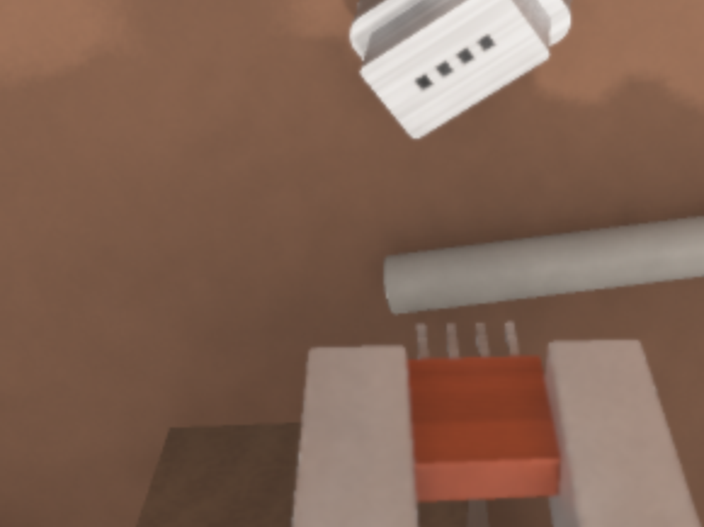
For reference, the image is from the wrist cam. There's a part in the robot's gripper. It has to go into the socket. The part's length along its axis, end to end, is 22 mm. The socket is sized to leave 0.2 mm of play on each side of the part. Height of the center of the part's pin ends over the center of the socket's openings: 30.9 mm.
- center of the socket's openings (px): (454, 63)
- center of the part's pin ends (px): (465, 327)
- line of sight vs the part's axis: 32°
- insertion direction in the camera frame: [-0.01, -0.58, 0.81]
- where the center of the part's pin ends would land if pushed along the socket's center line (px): (483, 157)
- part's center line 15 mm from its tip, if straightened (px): (453, 433)
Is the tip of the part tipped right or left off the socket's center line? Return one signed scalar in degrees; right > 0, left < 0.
-7
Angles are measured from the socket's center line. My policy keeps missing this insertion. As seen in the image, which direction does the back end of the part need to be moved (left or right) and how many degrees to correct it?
Left, 7 degrees
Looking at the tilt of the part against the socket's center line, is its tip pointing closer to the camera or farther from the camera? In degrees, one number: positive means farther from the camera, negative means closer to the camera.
3
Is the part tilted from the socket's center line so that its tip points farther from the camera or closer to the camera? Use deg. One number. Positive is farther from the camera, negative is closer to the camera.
3
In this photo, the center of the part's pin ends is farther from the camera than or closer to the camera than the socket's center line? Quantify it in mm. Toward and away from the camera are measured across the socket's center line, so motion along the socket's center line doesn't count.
9.9 mm farther
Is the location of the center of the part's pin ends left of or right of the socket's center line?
right
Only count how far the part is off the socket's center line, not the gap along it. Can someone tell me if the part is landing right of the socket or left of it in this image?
It's landing right of it.
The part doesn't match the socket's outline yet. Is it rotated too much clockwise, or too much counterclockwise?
It's rotated too much clockwise.
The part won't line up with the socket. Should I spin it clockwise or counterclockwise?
Spin it 37° counterclockwise.
